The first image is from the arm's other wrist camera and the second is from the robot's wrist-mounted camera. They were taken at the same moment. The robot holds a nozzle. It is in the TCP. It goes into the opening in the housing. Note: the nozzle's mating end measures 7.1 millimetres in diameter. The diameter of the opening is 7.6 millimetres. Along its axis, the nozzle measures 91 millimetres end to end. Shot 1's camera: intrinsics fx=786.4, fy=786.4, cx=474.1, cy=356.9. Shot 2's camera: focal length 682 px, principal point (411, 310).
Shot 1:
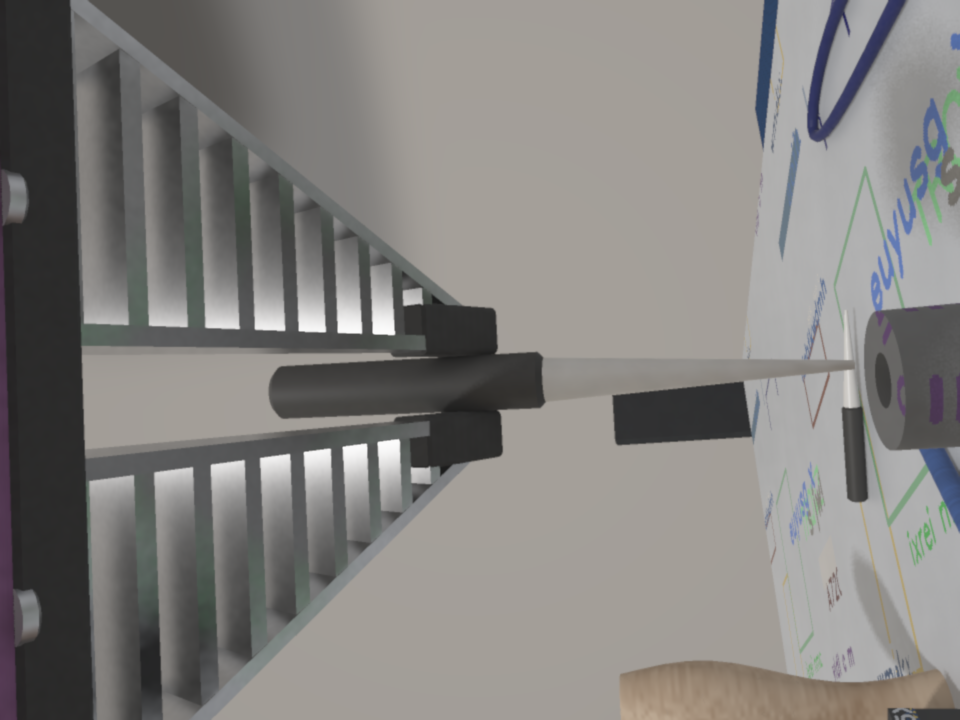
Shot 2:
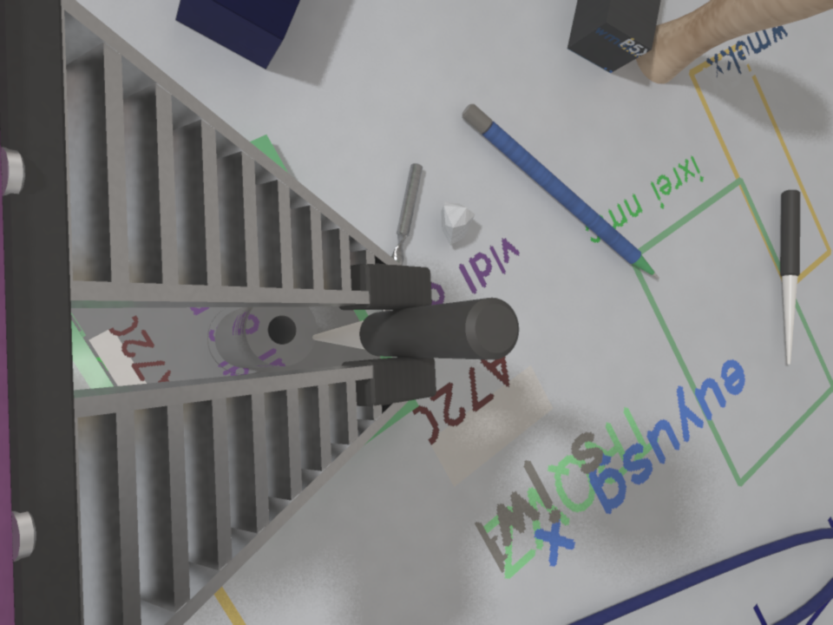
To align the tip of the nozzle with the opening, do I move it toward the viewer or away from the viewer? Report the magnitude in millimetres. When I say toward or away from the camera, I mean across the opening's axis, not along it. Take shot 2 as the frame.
toward, 7.9 mm
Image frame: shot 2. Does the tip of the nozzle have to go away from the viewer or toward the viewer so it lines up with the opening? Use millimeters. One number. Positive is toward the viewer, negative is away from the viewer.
+7.9
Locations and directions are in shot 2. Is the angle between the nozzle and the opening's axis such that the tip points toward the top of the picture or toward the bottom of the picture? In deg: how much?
up, 2°
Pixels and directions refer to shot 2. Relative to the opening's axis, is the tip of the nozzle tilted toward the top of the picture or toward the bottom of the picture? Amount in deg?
up, 2°
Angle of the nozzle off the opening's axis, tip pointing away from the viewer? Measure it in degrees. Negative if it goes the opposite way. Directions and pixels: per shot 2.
+1
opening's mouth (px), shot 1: (882, 380)
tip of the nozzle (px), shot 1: (853, 364)
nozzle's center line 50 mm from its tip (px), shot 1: (515, 381)
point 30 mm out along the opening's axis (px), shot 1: (655, 397)
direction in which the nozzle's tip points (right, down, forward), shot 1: [0.98, -0.05, -0.21]
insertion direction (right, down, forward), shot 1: [0.97, -0.09, -0.23]
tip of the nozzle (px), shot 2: (315, 337)
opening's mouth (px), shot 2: (282, 330)
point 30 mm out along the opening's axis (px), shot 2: (317, 322)
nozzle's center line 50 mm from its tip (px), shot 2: (387, 333)
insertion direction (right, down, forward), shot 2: [-0.43, 0.08, 0.90]
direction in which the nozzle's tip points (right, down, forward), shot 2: [-0.41, 0.05, 0.91]
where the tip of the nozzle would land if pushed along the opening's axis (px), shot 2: (313, 337)
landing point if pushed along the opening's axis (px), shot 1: (865, 363)
